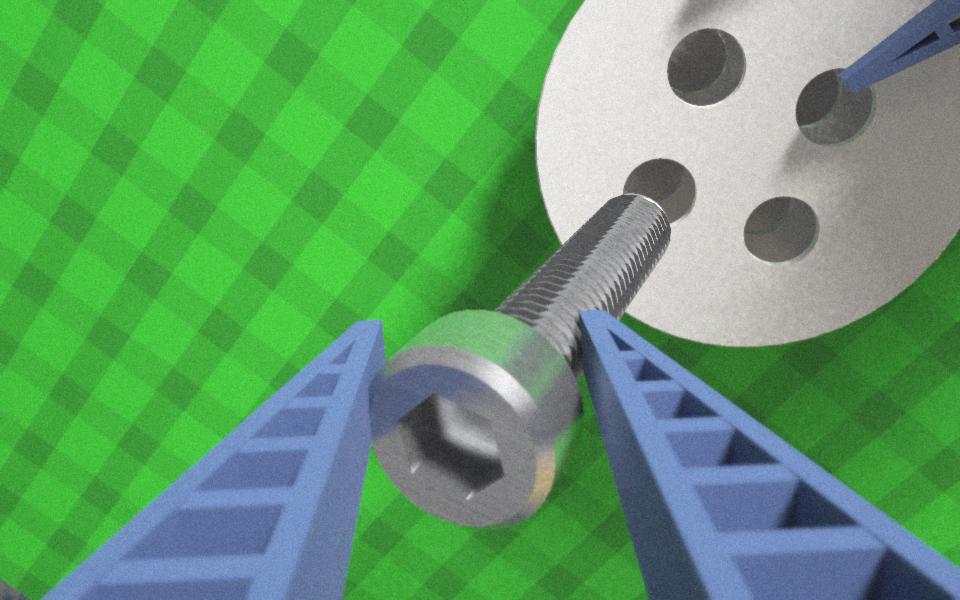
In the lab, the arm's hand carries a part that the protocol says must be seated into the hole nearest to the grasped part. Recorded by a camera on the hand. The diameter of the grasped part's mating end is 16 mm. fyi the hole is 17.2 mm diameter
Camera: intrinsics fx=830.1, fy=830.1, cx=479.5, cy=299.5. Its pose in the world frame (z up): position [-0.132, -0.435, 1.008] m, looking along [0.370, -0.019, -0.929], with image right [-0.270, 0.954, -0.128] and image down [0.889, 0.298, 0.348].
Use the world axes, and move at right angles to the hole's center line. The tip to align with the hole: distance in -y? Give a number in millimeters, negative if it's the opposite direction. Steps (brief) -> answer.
Move right ≈ 7.6 mm, along [-0.27, 0.96, 0.00]
Move down in the image ≈ 0.2 mm, along [0.96, 0.27, 0.00]
y: 7.6 × 0.96 + 0.2 × 0.27 = 7.4 mm
Answer: -7.4

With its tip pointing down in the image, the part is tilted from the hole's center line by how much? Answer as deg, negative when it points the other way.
-3

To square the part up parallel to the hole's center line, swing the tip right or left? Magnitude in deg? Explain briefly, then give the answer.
Tip at [633, 230]
50 mm back along its center line: [548, 330]
If it were straight, that would be at [648, 323]
The difference has a component of 98.4 px left
At about 6.84 px/mm, that's 98.4 / 6.84 = 14.4 mm
Its rear end leans asin(14.4 / 50) = 17° that way, so its tip points right
Answer: 17° left

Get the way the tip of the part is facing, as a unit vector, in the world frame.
[-0.13, 0.26, -0.96]

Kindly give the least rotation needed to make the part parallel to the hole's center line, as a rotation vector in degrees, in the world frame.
[-15, -8, 0]

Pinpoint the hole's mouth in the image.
[659, 194]

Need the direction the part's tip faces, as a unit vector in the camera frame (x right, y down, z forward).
[0.41, -0.37, 0.83]

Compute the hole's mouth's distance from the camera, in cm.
20.3 cm

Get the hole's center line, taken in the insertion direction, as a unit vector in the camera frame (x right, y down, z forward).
[0.13, -0.35, 0.93]

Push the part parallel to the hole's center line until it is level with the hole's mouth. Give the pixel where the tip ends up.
[627, 192]

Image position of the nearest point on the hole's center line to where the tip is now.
[671, 232]
